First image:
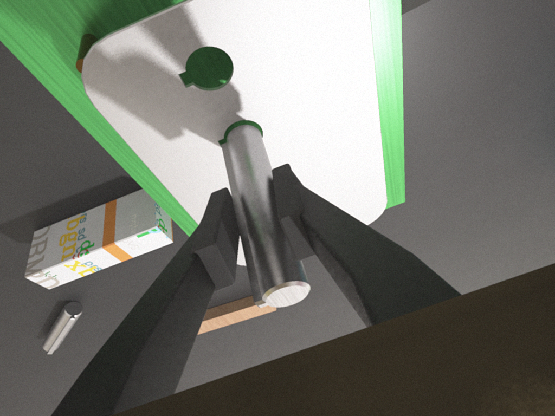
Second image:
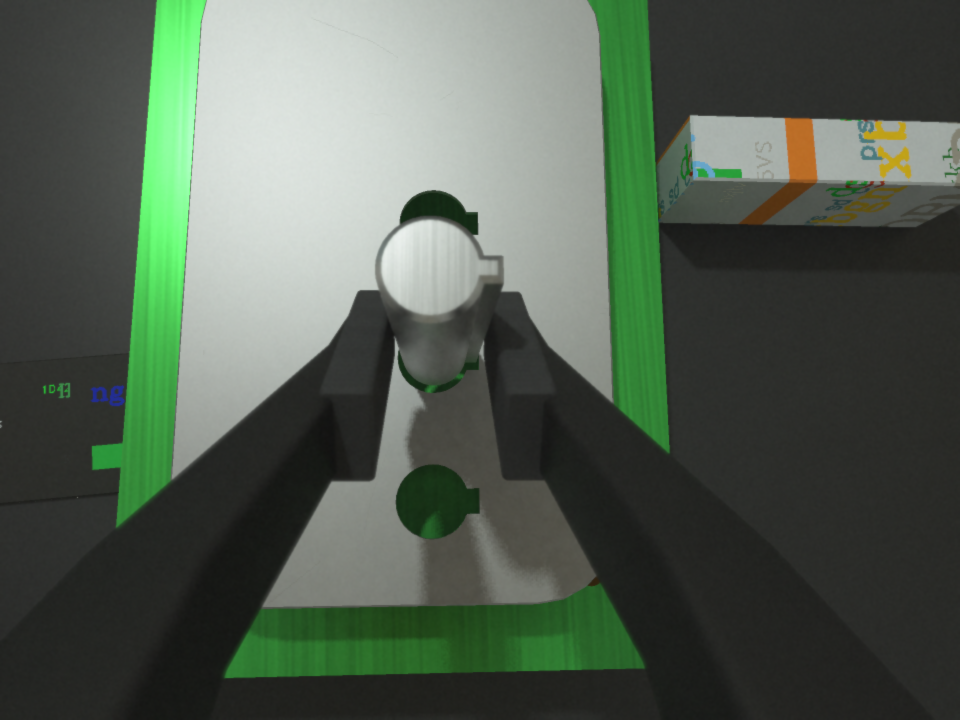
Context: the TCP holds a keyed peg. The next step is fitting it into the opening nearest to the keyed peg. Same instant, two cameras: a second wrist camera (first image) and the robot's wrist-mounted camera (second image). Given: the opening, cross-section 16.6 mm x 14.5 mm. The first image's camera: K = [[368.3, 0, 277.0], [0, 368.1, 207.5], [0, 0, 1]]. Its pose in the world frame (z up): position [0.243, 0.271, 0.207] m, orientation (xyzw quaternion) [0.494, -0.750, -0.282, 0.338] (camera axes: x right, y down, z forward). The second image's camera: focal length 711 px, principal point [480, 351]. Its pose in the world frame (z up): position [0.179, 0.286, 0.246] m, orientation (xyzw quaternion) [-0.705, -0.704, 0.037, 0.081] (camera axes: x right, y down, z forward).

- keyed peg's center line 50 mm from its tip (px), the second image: [431, 296]
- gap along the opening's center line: 0.2 mm
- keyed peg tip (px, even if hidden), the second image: [434, 354]
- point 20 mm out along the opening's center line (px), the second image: [432, 339]
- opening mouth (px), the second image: [433, 357]
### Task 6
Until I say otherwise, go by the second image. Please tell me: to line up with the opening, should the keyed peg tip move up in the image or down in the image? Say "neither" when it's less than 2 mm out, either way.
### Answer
neither
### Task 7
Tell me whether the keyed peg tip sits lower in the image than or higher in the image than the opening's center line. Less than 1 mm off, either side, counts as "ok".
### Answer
ok
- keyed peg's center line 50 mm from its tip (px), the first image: [274, 250]
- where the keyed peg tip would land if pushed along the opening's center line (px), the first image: [243, 137]
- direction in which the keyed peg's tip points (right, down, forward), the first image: [-0.23, -0.75, 0.62]
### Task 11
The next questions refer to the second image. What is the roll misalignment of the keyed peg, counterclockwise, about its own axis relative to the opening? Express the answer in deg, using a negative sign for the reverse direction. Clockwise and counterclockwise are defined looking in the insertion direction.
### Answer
0
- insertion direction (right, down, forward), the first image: [-0.23, -0.76, 0.61]
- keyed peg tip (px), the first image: [243, 137]
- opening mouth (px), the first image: [243, 136]
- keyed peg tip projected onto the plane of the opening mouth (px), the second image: [434, 354]
